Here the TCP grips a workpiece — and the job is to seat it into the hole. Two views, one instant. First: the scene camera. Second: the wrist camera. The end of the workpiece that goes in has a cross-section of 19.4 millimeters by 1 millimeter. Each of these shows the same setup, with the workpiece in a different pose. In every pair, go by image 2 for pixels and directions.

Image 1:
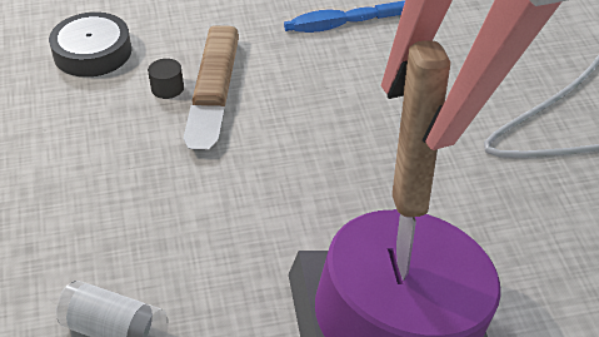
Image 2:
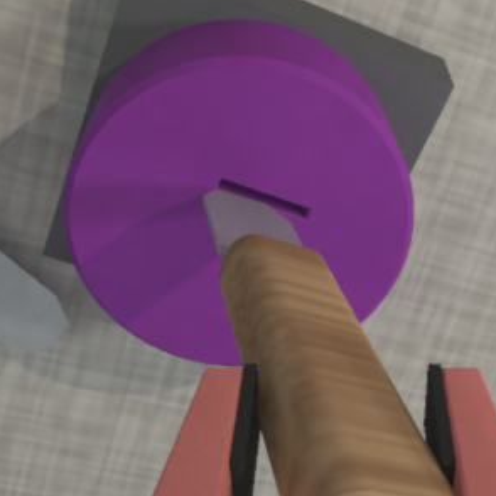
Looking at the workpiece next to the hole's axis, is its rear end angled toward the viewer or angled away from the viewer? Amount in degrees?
Toward, 4°
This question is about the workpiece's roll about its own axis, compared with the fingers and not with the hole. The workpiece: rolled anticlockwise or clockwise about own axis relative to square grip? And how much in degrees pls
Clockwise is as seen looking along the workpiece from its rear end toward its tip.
Clockwise, 24°
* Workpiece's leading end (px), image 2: [241, 197]
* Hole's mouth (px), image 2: [263, 199]

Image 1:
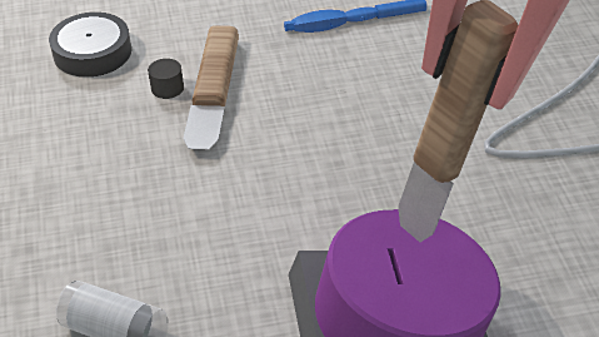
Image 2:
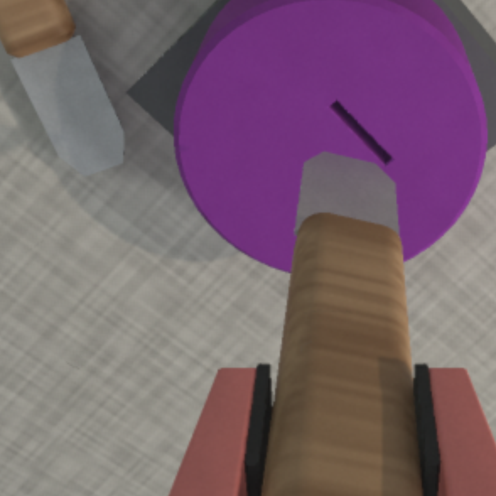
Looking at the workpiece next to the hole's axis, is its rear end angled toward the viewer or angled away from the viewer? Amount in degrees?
Toward, 1°
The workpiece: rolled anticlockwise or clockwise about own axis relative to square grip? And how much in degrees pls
Clockwise, 14°
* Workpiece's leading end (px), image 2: [349, 158]
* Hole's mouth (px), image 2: [361, 133]

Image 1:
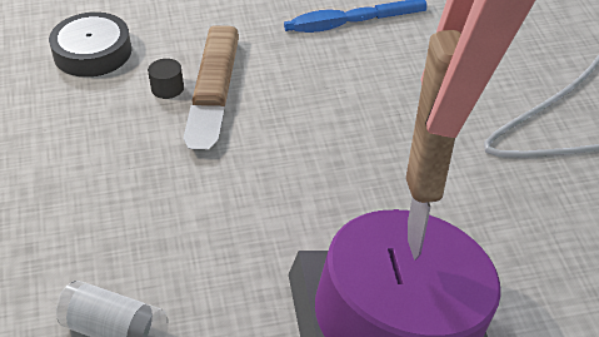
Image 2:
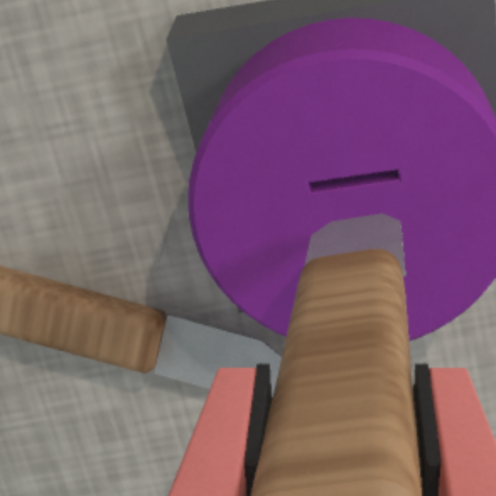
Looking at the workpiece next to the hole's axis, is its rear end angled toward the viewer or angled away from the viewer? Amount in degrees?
Toward, 7°
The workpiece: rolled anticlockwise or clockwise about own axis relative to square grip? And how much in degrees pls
Anticlockwise, 10°
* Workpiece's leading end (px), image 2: [356, 218]
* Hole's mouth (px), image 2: [353, 181]
